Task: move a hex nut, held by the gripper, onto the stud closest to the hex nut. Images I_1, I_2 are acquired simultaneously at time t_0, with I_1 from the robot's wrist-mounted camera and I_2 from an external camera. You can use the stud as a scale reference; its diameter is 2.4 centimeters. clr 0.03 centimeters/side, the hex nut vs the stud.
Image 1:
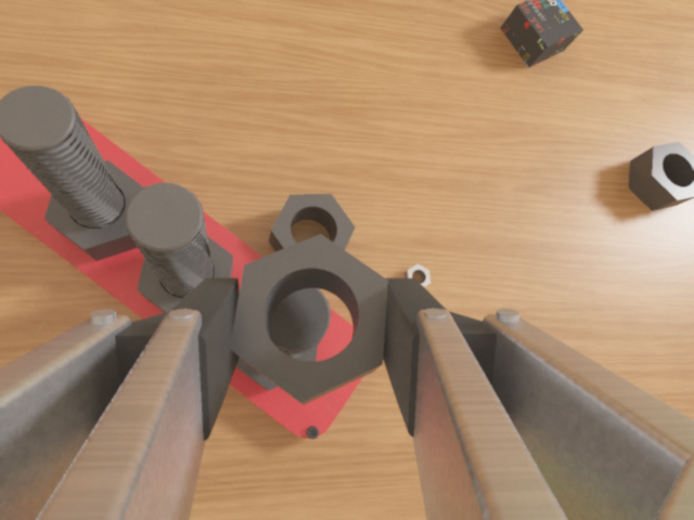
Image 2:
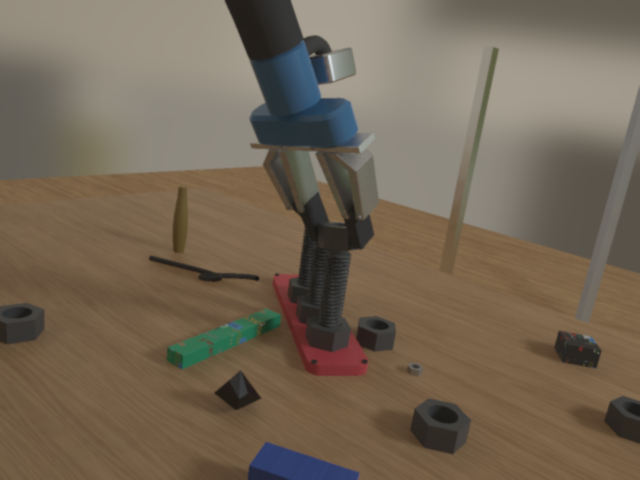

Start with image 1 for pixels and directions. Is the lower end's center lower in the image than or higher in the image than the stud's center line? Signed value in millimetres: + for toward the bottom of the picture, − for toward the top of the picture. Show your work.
Lower end at [311, 327], stud at [294, 314]
Gap along the axis ≈ 7.9 mm
Pushed straight on, it lands at [308, 331]
Its miss has a component of 16.3 px toward the bottom of the picture
Scale that way ≈ 3.18 px/mm
Offset = 16.3 / 3.18 = 5.1 mm
So: 5.1

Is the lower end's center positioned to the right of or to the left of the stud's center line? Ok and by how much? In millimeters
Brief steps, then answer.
Lower end at [311, 327], stud at [294, 314]
Gap along the axis ≈ 7.9 mm
Pushed straight on, it lands at [308, 331]
Its miss has a component of 13.8 px right
Scale that way ≈ 3.17 px/mm
Offset = 13.8 / 3.17 = 4.4 mm
So: Right, 4.4 mm

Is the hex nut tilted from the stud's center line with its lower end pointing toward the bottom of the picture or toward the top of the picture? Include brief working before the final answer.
Lower end at [311, 327]
20 mm back along its center line: [311, 313]
If it were straight, that would be at [323, 317]
The difference has a component of 3.5 px toward the top of the picture
At about 3.83 px/mm, that's 3.5 / 3.83 = 0.9 mm
Its tail end leans asin(0.9 / 20) = 3° that way, so its lower end points toward the bottom of the picture
So: Down
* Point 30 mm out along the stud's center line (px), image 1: [308, 295]
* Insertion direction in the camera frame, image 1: [-0.21, 0.27, 0.94]
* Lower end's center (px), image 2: [340, 246]
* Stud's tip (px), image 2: [339, 252]
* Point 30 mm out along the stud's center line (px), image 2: [343, 222]
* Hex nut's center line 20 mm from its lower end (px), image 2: [341, 225]
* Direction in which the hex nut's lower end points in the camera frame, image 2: [-0.05, 0.99, 0.14]
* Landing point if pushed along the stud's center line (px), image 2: [339, 254]

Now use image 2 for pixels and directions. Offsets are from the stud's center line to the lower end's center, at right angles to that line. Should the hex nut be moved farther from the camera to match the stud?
Yes
